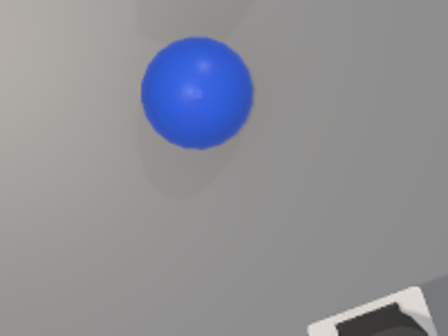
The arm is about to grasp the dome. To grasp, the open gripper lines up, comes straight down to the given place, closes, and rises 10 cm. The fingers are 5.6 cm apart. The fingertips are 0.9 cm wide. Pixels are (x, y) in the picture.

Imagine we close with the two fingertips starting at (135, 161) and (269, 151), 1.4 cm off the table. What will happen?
The fingers miss it, and close on air.
